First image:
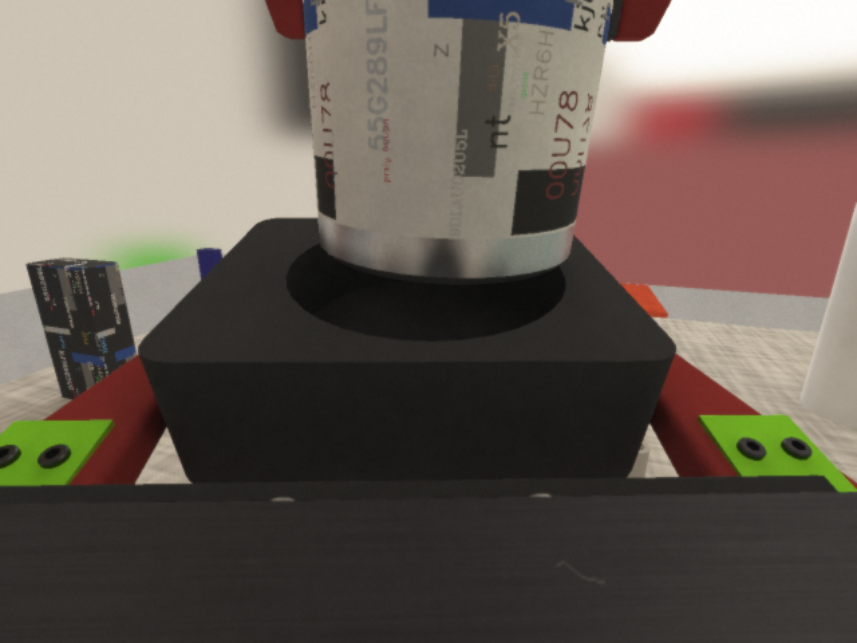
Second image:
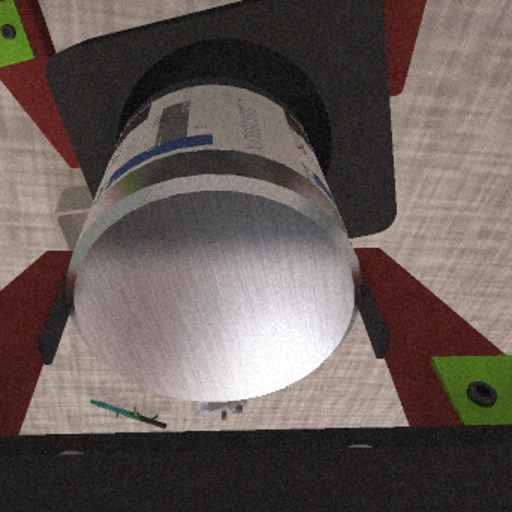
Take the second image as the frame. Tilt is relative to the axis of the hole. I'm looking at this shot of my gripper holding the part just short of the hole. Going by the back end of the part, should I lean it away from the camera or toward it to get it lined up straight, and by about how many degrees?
Toward the camera, 6°
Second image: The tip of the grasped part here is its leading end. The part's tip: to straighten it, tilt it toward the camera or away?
Away, by 6°.
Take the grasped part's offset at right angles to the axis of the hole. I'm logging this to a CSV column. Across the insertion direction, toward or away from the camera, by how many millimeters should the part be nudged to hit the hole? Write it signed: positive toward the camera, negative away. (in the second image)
5.1
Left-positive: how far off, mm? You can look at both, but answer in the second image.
3.4 mm
